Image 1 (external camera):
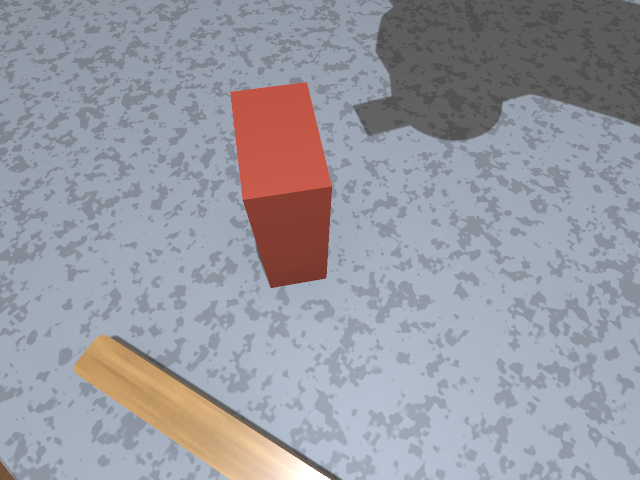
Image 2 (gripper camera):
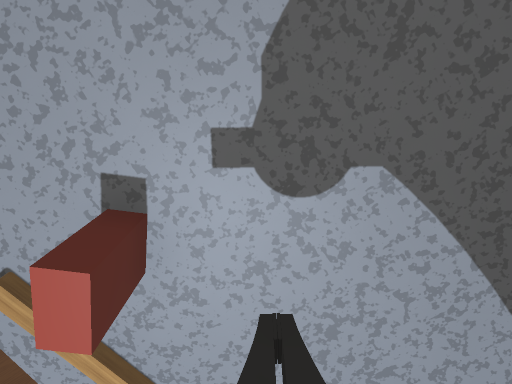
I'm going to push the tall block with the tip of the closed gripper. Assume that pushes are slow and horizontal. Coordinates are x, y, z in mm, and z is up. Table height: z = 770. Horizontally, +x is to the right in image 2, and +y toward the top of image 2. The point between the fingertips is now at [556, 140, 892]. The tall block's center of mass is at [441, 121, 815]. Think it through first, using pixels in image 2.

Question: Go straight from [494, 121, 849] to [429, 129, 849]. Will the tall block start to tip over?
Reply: Center of mass: [100, 270]
Path: [165, 301] to [51, 288]
The push is 79 mm up, and the edge of the base is 16 mm past the center of mass.
Tipping takes table friction over about 0.2, and most tables have more.
Answer: Yes.
